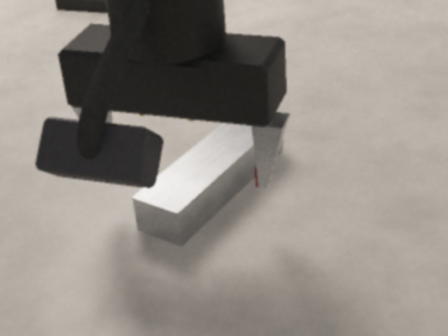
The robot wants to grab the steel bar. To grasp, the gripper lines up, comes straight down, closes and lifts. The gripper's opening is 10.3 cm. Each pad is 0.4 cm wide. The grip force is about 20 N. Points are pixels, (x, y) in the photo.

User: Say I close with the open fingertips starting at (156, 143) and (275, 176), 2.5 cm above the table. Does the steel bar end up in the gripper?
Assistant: Yes.
